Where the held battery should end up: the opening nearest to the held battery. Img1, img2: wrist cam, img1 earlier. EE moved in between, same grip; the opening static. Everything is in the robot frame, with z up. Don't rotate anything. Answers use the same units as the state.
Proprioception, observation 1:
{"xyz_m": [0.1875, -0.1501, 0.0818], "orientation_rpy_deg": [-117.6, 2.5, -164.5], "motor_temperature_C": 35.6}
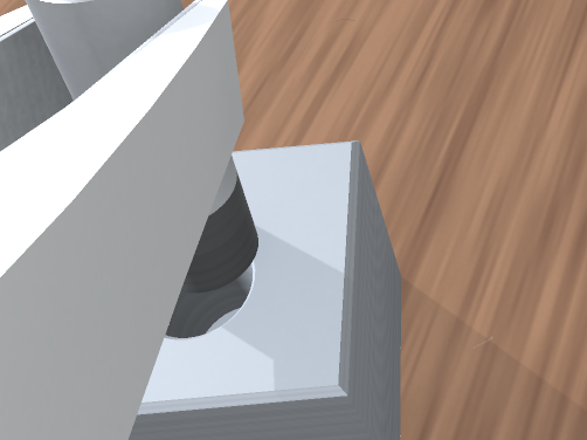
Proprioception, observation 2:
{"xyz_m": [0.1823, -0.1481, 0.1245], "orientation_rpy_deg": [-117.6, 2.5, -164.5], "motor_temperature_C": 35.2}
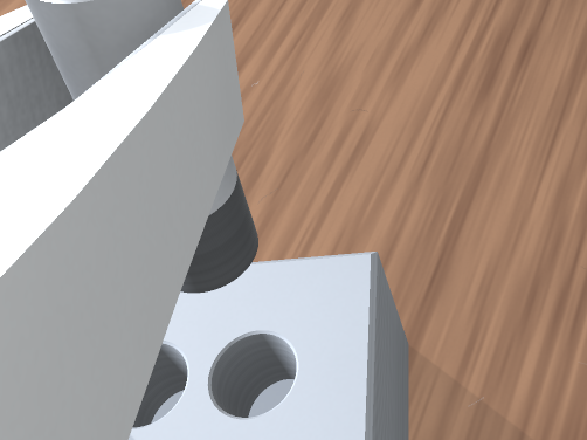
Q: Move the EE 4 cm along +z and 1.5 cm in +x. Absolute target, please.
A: [0.1973, -0.1481, 0.1645]
